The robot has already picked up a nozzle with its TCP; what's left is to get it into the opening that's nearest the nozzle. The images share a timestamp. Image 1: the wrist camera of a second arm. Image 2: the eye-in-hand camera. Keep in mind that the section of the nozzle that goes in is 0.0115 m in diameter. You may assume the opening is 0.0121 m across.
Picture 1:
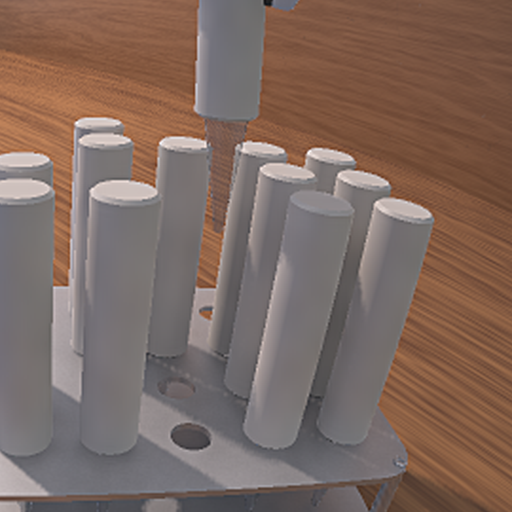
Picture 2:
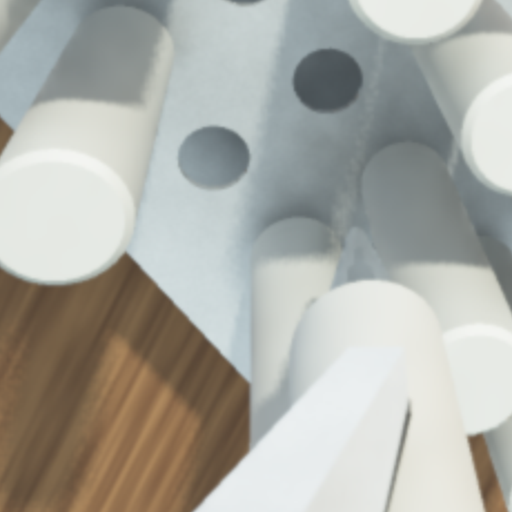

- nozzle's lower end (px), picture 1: (217, 231)
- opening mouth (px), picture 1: (176, 387)
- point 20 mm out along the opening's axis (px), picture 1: (183, 333)
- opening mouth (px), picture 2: (328, 81)
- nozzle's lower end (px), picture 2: (356, 234)
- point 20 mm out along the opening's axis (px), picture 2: (335, 116)
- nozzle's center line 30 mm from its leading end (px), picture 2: (366, 335)
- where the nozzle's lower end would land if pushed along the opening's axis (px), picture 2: (331, 111)
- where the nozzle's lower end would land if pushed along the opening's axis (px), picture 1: (193, 392)
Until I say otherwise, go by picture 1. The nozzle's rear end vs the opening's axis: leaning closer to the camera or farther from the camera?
closer
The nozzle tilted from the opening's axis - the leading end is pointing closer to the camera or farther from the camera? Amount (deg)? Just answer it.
farther, 2°
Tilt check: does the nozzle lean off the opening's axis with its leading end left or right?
right
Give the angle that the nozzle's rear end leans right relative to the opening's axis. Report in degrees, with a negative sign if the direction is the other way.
-3
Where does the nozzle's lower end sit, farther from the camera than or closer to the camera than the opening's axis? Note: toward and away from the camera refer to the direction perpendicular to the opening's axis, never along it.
closer
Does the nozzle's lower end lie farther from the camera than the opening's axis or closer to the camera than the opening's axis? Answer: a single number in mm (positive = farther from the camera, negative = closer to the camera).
-1.4
